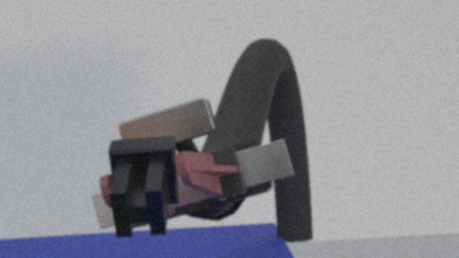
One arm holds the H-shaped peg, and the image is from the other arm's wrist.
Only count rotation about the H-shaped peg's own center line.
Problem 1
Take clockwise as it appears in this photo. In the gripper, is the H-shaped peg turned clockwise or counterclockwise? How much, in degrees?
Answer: 13.8 deg clockwise
